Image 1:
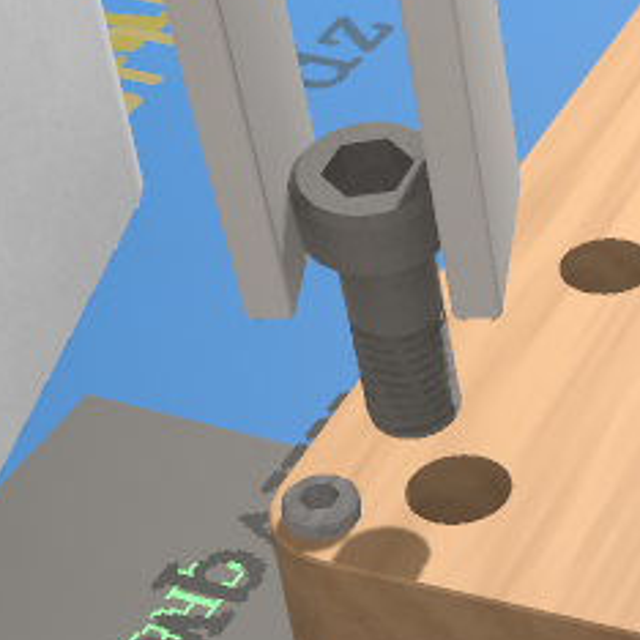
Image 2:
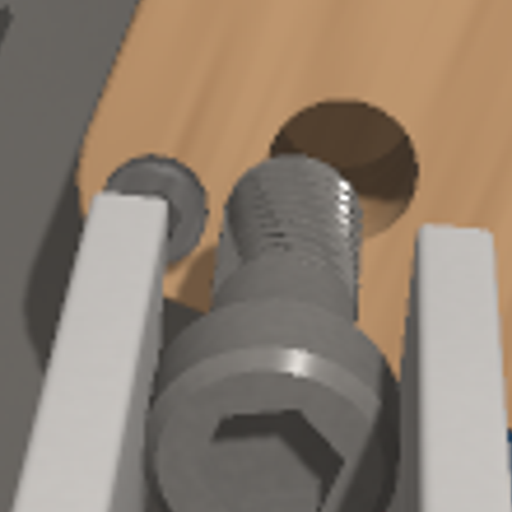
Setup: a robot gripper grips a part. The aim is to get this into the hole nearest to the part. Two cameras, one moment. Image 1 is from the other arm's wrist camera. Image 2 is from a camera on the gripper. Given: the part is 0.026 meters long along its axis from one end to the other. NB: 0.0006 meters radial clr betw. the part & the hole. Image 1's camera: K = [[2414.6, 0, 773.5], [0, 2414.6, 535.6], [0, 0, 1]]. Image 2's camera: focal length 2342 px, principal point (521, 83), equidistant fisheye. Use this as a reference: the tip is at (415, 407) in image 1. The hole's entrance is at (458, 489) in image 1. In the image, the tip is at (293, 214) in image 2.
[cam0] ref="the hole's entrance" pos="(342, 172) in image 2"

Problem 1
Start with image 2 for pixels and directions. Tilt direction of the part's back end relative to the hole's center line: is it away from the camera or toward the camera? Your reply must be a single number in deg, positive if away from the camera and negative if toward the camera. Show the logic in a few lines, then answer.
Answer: If it were straight, the part would be seen about 20° from end-on
It's seen about 27° from end-on
Its back end leans 27 - 20 = 7° away from the camera, so its tip points toward the camera
=> 7
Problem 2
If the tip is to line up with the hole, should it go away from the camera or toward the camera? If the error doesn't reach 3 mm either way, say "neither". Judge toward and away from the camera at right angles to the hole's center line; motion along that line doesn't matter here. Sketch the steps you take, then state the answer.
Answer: Image 2: tip at (293, 214), hole at (342, 172)
Image 1: tip at (415, 407), hole at (458, 489)
Let g be the gap along the axis, d the offset away from image 2's camera, and s the offset to the right in image 2
s ≈ -2.7 mm
In image 2 it looks 2.5 mm out along the axis: 0.32 g + 0.95 d + 0.03 s = 2.5
In image 1 it looks 7.3 mm out along the axis: 0.76 g - 0.64 d - 0.12 s = 7.3
Solving: g = 8.9 mm, d = -0.3 mm
=> neither
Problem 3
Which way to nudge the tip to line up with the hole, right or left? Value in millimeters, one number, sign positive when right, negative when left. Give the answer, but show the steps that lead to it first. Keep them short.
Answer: Tip at (293, 214), hole at (342, 172)
Gap along the axis ≈ 8.9 mm
Pushed straight in, it lands at (297, 164)
Its miss has a component of 45.0 px left
Scale that way ≈ 16.49 px/mm
Offset = 45.0 / 16.49 = 2.7 mm
=> 2.7
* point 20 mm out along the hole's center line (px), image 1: (432, 301)
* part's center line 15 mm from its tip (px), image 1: (389, 276)
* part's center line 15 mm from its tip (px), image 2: (280, 348)
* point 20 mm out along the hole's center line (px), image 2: (338, 295)
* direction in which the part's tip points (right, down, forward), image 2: [-0.04, -0.41, 0.91]
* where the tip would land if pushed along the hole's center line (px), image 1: (427, 487)
